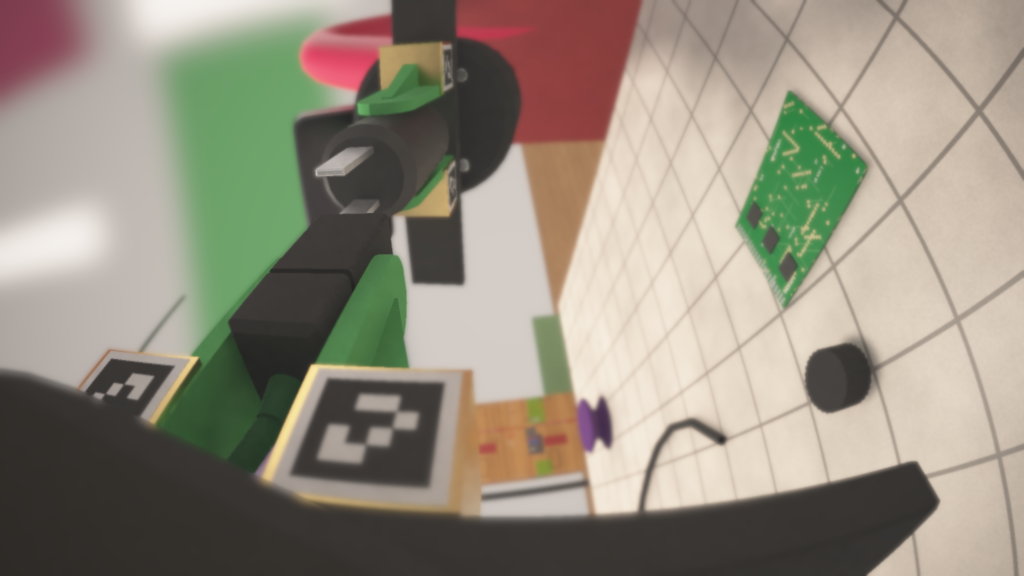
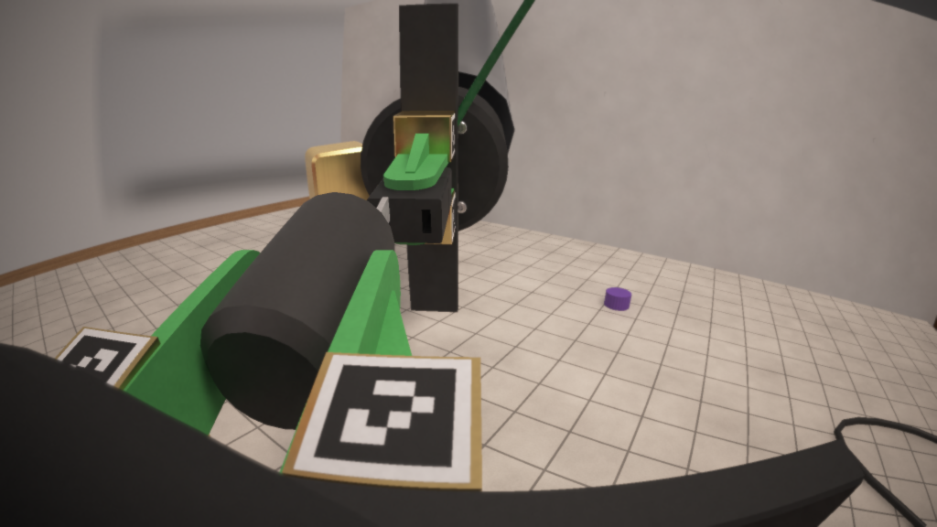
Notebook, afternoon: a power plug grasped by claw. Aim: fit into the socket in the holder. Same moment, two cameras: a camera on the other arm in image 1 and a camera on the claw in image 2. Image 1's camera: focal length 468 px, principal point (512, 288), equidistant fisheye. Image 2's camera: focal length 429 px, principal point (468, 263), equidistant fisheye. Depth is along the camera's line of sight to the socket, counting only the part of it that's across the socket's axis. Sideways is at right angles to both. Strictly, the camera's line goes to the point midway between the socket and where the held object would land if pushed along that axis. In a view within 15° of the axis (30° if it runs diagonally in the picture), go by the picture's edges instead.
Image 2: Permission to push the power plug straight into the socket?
No. Swing the power plug's back end 3° left, pivoting on its tip. Move the power plug 11.6 mm right and 1.8 mm to the far side. Then slide it straight in.
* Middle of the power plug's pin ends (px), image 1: (333, 203)
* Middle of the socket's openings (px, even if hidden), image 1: (360, 267)
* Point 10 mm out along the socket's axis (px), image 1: (375, 242)
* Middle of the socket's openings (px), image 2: (404, 221)
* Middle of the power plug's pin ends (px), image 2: (362, 208)
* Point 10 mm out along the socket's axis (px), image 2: (397, 236)
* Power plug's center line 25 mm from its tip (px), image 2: (335, 254)
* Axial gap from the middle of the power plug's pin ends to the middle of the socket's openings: 9.9 mm
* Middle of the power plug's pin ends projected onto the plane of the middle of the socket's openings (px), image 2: (372, 195)
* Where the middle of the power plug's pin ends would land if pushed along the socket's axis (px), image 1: (314, 224)
